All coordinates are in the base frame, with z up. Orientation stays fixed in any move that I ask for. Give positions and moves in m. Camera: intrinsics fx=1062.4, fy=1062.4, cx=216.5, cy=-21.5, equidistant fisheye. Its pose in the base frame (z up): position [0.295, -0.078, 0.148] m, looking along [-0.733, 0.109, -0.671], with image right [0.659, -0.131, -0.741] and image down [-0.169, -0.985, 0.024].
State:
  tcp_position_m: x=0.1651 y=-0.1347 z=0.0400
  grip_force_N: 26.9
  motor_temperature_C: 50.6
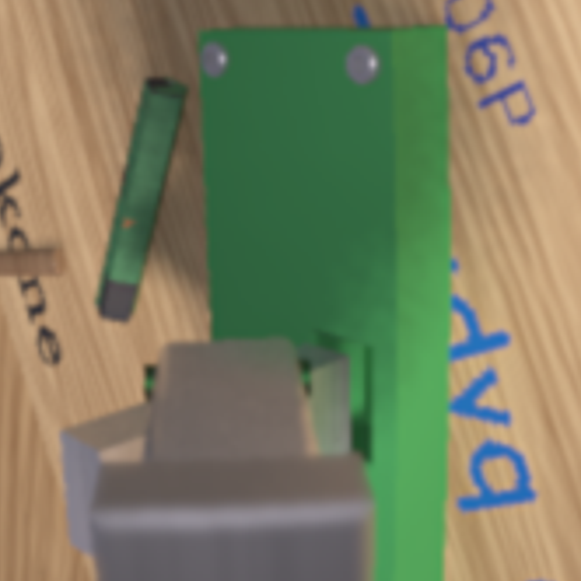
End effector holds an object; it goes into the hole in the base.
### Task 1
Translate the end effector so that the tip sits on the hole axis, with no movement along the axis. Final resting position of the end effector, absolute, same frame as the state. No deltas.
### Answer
x=0.1671 y=-0.1348 z=0.0400
